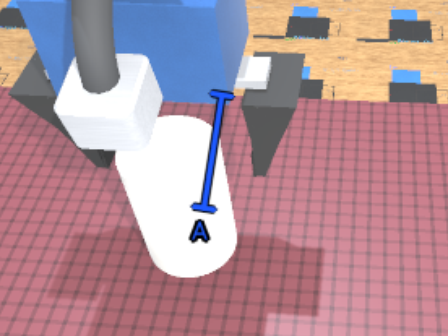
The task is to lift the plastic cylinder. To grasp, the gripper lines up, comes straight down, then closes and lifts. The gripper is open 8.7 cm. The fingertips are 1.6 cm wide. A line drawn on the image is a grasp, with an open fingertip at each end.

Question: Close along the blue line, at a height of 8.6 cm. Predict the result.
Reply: The fingers miss it, and close on air.
